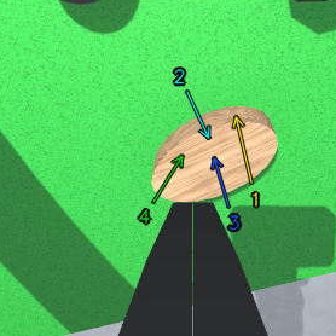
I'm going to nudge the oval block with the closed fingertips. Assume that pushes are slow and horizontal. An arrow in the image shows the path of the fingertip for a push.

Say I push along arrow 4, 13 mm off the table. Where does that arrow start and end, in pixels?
From [153, 202] to [182, 156]

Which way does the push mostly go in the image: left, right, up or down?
up

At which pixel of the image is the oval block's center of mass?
[212, 154]

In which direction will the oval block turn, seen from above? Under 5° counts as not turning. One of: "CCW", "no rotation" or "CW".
CW
